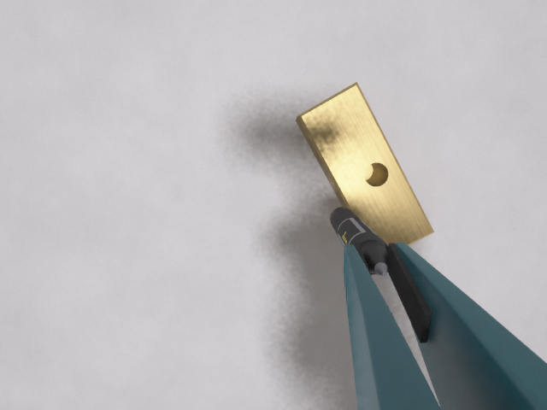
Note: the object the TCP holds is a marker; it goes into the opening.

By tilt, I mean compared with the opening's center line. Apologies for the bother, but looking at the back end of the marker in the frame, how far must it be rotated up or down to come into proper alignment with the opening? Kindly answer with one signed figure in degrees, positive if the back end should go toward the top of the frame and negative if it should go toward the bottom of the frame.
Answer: -1.7°
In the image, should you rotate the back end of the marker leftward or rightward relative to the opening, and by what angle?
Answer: Rightward, 1.6°
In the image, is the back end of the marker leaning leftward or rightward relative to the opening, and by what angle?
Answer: Leftward, 1.6°
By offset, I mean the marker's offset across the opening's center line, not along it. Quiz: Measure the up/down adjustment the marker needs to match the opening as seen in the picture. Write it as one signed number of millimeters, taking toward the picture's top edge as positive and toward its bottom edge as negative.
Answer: +22.8 mm
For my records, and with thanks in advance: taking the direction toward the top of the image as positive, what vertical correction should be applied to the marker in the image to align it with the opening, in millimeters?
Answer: +22.8 mm
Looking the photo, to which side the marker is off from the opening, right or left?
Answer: Left
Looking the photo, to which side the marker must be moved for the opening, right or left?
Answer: Right
